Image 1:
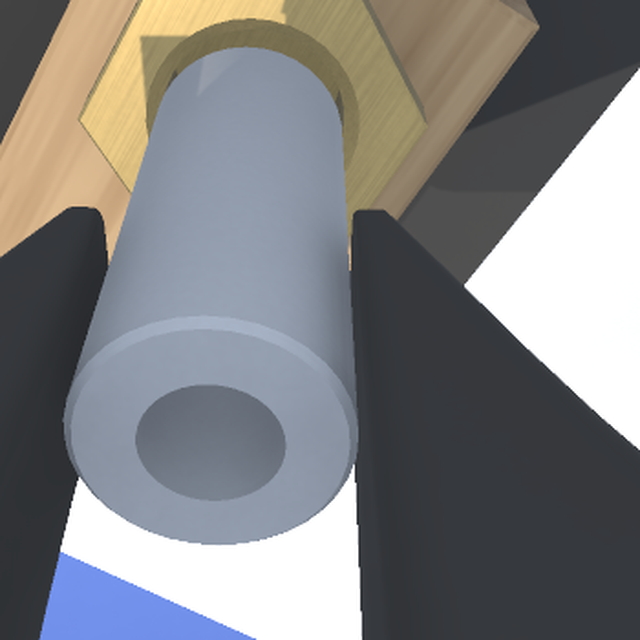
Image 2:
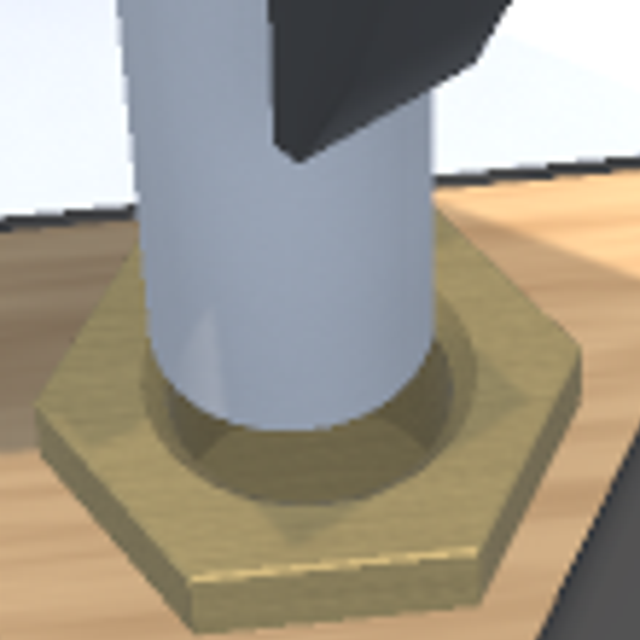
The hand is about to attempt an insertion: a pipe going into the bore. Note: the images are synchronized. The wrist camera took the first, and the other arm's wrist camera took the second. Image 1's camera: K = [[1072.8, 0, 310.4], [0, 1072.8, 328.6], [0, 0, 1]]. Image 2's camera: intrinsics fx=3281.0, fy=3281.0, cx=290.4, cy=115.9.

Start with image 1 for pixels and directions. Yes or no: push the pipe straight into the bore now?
No. Shift the pipe 0.0015 m away from the camera. Then push it straight in.
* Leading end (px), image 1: (249, 138)
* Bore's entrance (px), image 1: (252, 124)
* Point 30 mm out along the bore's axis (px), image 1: (239, 234)
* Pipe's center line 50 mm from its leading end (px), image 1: (219, 376)
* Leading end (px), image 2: (291, 319)
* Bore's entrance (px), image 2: (308, 372)
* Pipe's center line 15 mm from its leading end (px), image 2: (285, 194)
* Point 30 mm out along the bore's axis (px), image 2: (296, 121)
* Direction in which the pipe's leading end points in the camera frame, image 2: [0.03, 0.70, 0.72]
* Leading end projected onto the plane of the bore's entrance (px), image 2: (294, 381)
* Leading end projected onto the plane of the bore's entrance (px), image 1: (252, 113)
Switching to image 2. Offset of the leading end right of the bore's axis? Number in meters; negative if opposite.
-0.0012
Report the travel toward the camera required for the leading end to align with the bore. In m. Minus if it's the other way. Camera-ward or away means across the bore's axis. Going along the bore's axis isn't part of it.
-0.0009
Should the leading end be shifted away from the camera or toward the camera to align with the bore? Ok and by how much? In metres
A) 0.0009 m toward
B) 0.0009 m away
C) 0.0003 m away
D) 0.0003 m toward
B
